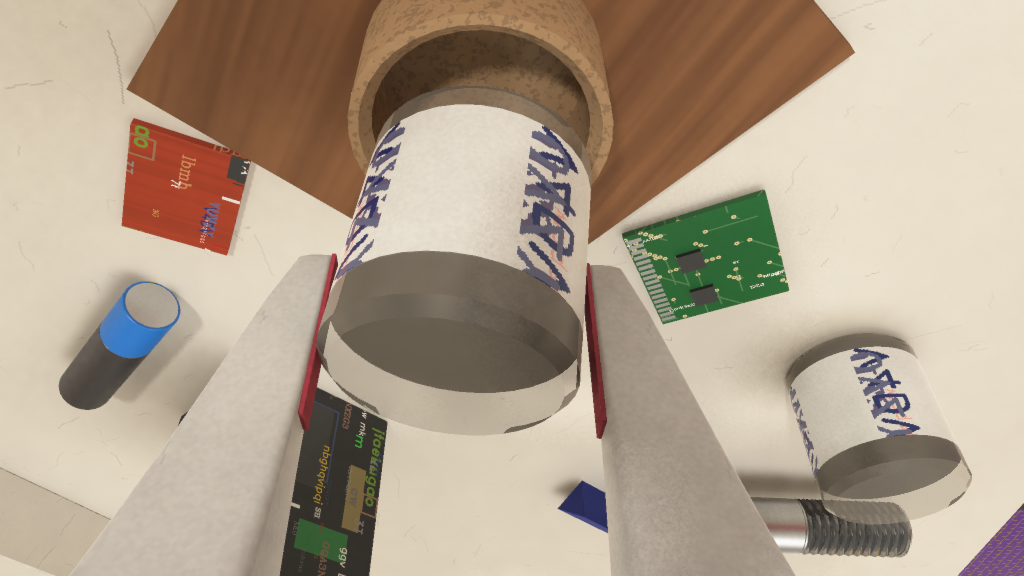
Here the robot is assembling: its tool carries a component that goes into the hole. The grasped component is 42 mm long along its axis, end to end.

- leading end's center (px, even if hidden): (484, 165)
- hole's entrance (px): (480, 138)
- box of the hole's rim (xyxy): [370, 37, 590, 218]
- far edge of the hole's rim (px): (478, 218)
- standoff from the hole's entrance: 5 mm
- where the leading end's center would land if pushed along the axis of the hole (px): (484, 148)
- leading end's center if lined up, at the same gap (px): (480, 154)
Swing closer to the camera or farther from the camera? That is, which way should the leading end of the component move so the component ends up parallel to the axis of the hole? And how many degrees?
farther, 6°
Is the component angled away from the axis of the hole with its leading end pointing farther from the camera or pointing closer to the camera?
closer
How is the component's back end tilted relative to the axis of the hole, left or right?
left
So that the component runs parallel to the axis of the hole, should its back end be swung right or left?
right
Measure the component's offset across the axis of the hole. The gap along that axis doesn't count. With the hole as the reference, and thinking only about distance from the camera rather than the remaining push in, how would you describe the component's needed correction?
Closer to the camera
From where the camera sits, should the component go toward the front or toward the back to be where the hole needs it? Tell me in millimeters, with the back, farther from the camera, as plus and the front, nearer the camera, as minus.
-2 mm
